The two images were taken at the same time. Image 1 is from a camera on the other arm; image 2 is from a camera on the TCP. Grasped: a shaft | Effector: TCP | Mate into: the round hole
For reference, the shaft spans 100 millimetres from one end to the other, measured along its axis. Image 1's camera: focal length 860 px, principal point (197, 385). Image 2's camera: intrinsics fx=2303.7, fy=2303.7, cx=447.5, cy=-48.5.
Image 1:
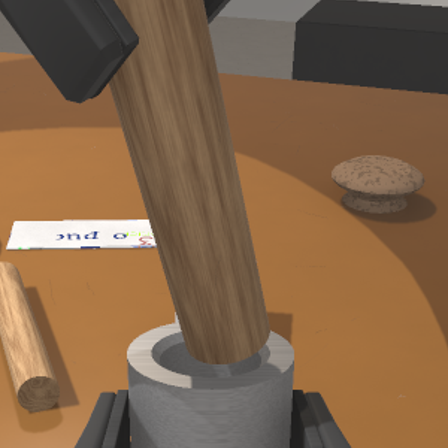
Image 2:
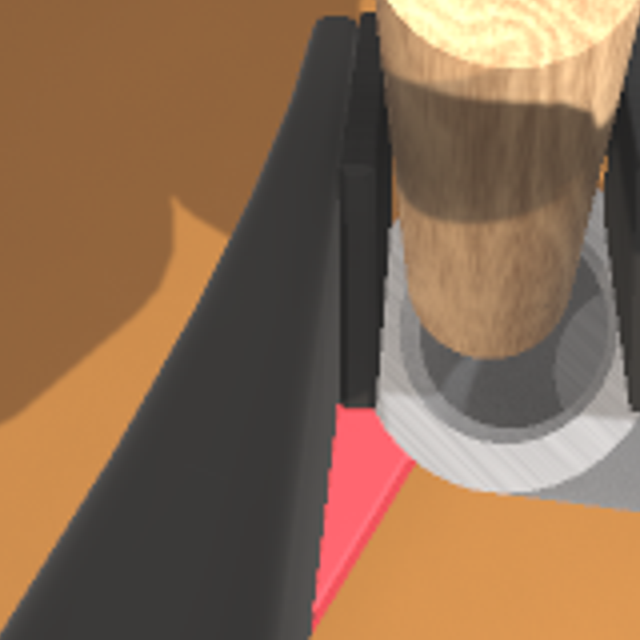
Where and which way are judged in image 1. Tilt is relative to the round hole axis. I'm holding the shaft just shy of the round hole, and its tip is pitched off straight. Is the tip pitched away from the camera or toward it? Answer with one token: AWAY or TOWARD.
AWAY
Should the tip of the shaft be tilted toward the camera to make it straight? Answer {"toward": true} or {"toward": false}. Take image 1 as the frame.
{"toward": true}
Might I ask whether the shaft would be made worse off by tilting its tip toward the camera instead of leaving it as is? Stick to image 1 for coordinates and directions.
No
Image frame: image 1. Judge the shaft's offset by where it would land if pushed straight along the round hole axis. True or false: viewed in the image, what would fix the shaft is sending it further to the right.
False
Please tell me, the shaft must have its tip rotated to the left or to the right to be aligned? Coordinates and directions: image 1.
To the left.
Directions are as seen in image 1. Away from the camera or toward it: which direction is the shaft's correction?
Away from the camera.
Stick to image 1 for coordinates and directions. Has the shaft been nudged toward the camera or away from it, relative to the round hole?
Toward it
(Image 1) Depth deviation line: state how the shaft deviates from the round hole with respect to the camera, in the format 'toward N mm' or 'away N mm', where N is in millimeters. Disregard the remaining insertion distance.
toward 3 mm
